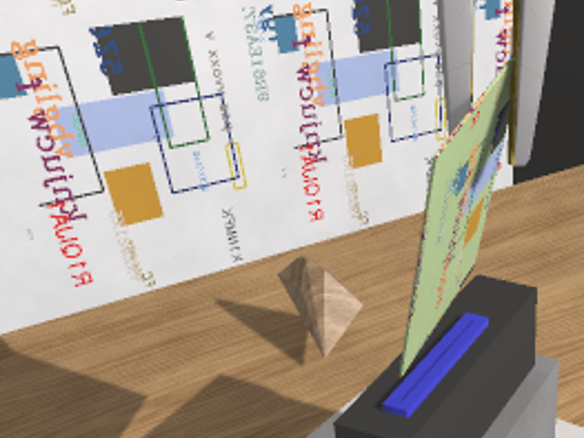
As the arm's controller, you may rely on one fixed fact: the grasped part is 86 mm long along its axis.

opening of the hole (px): [439, 357]
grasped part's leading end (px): [438, 319]
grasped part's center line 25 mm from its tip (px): [448, 267]
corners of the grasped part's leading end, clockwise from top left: [469, 269], [471, 270], [403, 374], [400, 373]
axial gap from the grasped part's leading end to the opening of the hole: 15.3 mm
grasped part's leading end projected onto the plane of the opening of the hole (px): [440, 359]

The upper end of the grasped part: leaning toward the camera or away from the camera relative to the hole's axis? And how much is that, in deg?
toward, 20.5 degrees

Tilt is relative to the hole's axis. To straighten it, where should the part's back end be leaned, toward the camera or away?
It should be leaned away from the camera.

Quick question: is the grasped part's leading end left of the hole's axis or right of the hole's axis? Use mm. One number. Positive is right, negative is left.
0.3

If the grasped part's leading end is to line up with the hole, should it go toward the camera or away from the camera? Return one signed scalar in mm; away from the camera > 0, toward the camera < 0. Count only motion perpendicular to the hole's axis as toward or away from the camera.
0.8

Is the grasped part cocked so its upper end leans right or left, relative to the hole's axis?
right

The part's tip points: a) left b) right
a

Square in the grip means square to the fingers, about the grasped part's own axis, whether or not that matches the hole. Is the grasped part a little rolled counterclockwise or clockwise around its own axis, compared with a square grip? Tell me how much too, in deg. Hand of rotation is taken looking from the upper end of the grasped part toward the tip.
clockwise, 29.4 degrees
